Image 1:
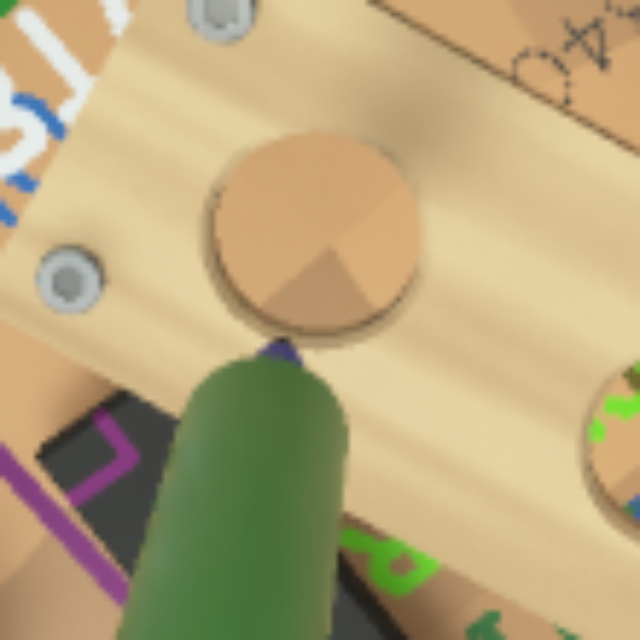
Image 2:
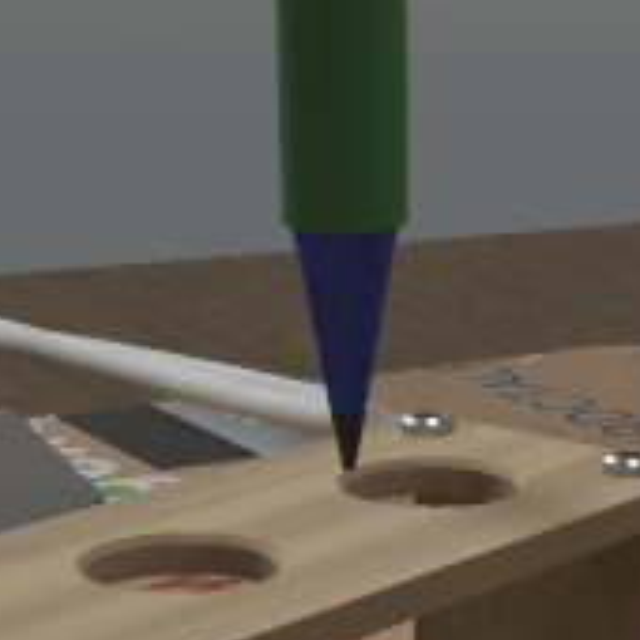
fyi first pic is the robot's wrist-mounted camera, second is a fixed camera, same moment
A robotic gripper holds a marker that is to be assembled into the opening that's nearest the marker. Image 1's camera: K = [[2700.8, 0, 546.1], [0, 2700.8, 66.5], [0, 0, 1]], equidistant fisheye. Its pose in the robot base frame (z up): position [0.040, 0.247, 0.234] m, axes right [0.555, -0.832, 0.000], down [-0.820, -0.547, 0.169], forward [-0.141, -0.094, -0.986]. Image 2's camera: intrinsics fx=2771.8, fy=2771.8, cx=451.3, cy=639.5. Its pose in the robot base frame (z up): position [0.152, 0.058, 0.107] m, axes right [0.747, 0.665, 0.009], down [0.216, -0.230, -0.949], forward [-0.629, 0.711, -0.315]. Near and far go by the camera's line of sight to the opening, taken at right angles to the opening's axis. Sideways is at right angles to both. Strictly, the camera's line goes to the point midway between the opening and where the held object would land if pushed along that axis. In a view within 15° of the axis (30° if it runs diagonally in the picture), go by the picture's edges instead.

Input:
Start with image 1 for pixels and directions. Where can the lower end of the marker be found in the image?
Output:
(282, 343)
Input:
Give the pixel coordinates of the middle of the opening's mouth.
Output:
(315, 238)
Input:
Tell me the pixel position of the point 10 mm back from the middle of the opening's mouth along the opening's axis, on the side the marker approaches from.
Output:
(303, 271)
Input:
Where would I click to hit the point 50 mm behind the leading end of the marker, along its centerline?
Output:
(234, 588)
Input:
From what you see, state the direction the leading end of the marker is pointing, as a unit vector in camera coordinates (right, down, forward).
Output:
[-0.04, -0.18, 0.98]
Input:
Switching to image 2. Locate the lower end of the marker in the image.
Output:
(349, 468)
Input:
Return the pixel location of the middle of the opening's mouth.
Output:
(432, 481)
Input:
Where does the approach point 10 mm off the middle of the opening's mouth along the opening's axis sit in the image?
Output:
(432, 371)
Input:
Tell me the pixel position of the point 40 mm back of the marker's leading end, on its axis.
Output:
(341, 17)
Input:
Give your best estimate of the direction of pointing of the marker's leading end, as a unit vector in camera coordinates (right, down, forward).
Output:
[0.00, 0.94, 0.35]
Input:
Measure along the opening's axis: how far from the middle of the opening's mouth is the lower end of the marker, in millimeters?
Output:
0.2 mm
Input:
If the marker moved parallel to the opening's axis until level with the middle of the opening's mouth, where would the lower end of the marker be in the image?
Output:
(349, 470)
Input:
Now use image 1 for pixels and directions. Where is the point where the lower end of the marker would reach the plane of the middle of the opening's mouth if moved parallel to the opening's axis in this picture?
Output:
(283, 342)
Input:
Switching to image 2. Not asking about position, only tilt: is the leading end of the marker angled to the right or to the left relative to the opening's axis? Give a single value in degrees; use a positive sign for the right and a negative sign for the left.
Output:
+0.7
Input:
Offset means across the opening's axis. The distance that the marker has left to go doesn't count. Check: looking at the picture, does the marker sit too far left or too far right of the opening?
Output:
Too far left
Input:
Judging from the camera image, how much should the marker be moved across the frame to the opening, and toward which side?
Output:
7.4 mm toward the right
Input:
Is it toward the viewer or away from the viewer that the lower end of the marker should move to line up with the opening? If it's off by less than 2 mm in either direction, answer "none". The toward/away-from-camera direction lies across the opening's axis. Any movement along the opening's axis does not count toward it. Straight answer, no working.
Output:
Toward
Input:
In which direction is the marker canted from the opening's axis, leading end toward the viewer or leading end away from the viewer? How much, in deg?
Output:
Away, 2.2°
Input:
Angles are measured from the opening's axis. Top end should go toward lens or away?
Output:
away
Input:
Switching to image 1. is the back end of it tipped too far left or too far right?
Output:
right
